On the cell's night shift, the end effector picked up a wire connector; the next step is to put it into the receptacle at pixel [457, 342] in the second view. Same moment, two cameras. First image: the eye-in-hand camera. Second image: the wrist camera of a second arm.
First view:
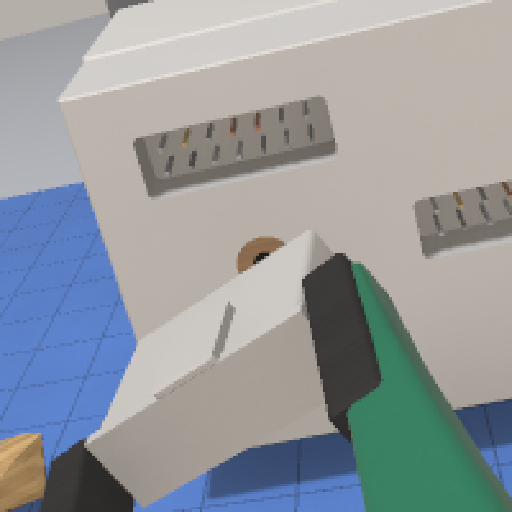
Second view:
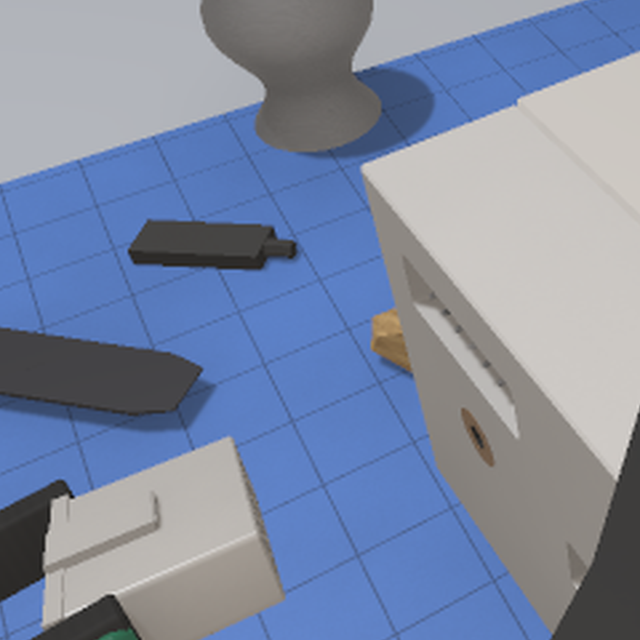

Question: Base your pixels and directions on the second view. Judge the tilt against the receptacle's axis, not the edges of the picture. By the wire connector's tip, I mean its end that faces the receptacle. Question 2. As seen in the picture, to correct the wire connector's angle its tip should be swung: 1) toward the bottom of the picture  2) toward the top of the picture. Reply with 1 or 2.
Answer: 2
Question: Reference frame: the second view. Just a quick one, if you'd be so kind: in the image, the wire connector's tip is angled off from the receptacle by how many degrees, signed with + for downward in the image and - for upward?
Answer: +5°
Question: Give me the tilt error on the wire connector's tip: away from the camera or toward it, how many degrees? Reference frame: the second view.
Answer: Toward the camera, 4°
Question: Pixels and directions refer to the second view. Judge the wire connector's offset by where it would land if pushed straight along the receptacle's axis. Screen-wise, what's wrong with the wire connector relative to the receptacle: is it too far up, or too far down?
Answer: It's too far down on the screen.
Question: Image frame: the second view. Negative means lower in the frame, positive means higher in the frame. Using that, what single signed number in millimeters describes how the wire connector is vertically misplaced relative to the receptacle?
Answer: -8.2 mm
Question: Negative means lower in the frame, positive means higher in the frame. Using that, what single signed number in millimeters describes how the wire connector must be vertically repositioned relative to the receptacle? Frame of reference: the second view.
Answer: +8.2 mm
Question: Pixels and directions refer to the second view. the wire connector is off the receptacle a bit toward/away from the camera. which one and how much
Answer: away, 11.1 mm
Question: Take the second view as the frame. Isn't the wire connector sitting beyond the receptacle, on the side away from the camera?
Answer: Yes
